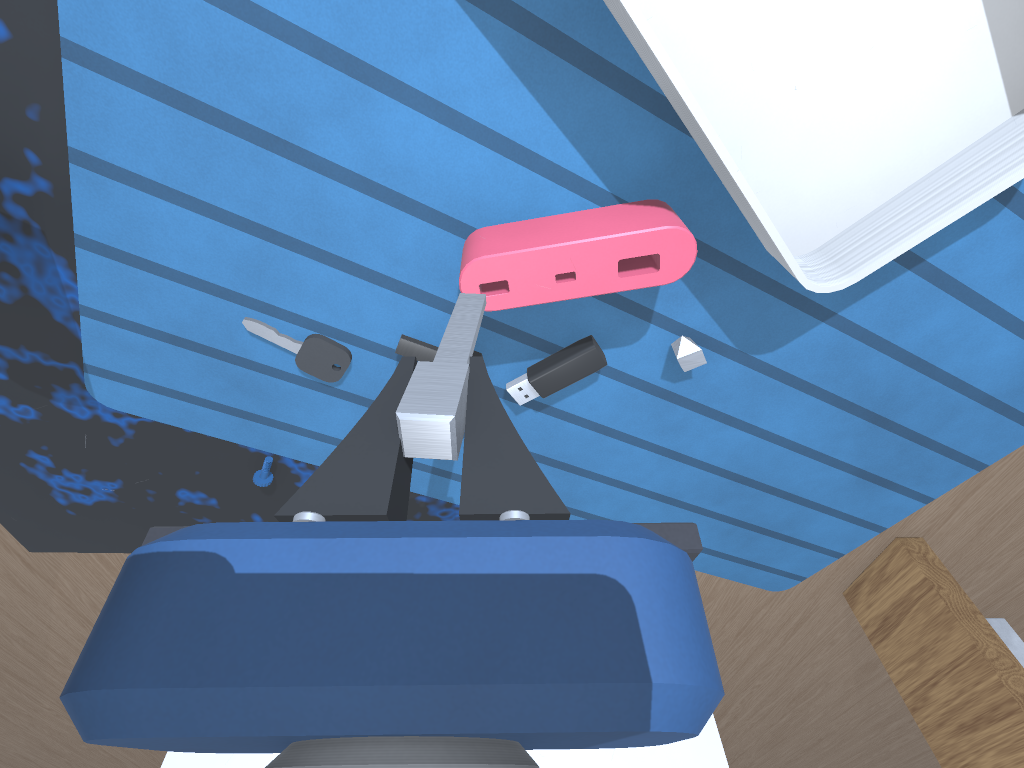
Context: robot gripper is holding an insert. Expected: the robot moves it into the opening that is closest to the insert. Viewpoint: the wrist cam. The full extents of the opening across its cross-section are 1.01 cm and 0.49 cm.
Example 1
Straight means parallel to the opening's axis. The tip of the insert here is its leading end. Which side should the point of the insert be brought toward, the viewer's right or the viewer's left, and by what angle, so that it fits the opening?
The viewer's left, 6°
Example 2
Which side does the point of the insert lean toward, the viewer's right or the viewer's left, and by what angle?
The viewer's right, 6°
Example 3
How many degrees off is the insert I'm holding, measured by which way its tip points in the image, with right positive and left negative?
6°
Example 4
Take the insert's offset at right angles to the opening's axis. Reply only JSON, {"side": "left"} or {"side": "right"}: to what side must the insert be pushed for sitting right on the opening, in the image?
{"side": "right"}
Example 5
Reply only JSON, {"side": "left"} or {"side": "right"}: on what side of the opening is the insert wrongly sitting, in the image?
{"side": "left"}
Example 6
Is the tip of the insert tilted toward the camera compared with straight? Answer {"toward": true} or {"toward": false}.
{"toward": false}
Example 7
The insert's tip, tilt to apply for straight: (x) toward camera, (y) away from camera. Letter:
x
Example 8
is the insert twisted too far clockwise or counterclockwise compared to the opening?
clockwise
